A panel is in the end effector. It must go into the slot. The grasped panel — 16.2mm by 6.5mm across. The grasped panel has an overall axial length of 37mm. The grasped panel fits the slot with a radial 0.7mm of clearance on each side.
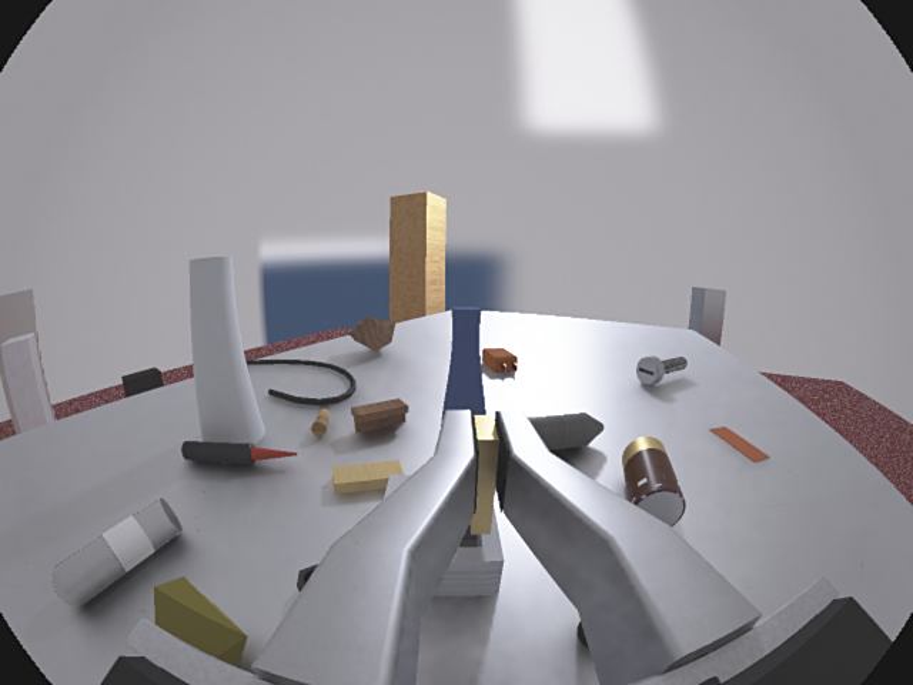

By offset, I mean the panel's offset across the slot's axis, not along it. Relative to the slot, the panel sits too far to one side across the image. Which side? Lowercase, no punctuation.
right
